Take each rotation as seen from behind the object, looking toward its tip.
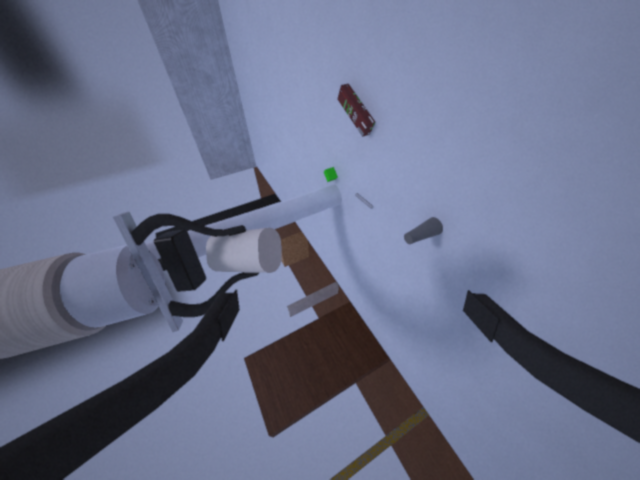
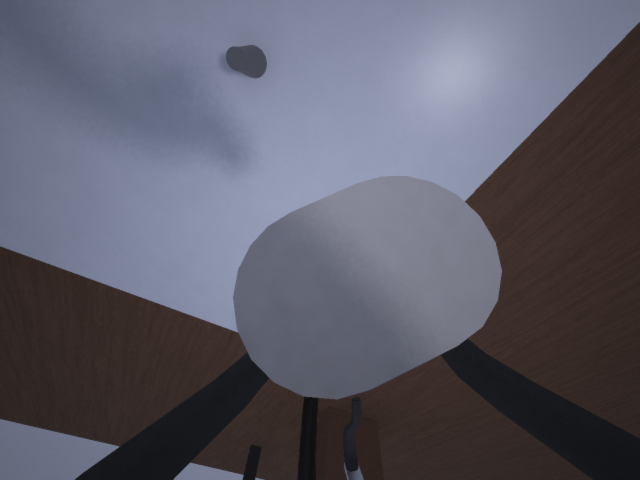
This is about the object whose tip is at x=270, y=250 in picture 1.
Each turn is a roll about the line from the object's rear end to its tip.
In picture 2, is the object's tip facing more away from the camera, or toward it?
away
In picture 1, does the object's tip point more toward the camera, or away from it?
toward
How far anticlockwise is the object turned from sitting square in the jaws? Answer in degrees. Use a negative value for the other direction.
24.0
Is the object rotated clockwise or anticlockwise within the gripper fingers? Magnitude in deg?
24.0 degrees anticlockwise
